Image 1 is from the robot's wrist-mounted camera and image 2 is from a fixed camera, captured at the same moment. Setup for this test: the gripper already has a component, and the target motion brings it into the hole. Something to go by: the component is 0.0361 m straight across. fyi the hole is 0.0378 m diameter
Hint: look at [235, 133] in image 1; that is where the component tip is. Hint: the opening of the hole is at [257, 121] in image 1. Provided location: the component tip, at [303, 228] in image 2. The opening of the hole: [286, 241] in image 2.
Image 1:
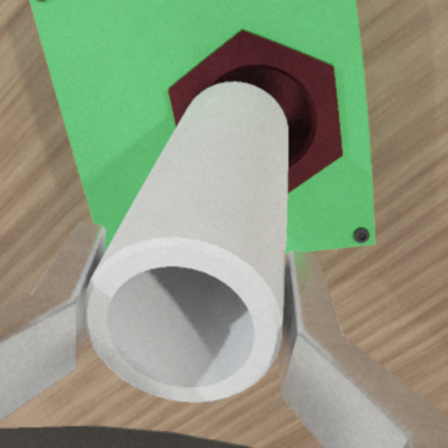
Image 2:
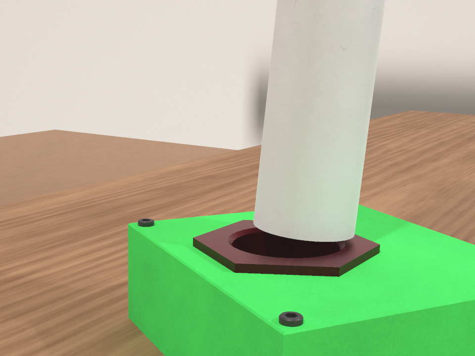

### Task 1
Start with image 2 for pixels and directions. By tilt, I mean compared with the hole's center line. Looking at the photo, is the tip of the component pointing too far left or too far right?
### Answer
It's pointing too far left.
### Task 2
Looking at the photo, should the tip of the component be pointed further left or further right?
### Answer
It should be pointed further right.
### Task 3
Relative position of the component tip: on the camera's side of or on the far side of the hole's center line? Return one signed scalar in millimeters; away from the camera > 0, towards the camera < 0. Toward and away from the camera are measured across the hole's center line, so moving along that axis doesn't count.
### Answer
5.9
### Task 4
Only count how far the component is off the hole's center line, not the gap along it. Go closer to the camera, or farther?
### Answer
Closer.
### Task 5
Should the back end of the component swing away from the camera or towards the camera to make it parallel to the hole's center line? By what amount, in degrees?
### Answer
towards, 1°
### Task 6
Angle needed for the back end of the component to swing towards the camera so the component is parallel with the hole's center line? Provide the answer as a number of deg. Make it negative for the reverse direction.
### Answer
1
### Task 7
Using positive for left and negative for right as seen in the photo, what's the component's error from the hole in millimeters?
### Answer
-6.0 mm
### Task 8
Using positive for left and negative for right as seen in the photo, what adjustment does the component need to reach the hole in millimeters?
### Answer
+6.0 mm
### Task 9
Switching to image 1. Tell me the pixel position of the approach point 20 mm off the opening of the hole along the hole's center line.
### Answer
[259, 140]
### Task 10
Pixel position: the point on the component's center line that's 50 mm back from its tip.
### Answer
[219, 189]
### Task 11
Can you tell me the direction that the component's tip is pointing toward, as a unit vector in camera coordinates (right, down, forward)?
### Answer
[0.17, -0.59, 0.79]
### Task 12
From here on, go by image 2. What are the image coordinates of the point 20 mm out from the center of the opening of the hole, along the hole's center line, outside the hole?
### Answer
[288, 185]
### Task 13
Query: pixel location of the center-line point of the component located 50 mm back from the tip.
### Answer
[320, 87]
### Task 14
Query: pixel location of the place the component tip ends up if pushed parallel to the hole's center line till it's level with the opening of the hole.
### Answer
[303, 237]
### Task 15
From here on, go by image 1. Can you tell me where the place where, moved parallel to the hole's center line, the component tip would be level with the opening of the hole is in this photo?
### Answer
[235, 129]
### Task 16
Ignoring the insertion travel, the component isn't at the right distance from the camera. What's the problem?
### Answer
It's too far from the camera.
